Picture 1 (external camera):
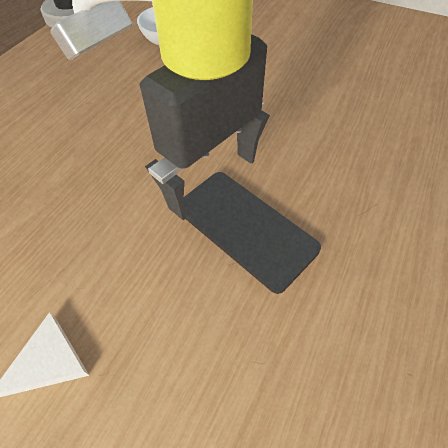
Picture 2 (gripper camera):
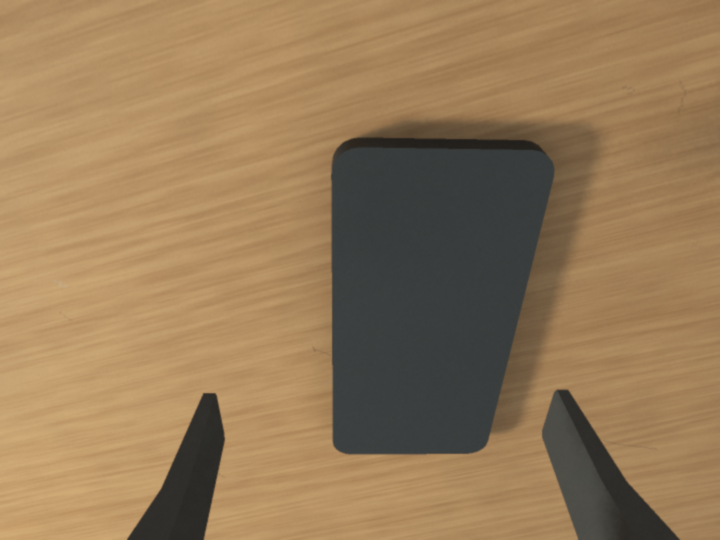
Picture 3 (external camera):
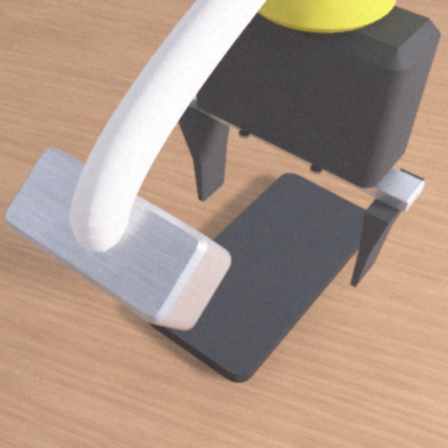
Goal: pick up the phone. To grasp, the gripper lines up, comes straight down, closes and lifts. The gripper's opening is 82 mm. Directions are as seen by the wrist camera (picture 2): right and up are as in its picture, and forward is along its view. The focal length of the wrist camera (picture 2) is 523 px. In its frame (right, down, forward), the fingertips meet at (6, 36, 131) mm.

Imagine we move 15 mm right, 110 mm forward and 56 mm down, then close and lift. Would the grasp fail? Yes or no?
Yes

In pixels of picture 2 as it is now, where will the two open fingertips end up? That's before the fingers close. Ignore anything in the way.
(316, 471) and (494, 468)

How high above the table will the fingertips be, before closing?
7 mm
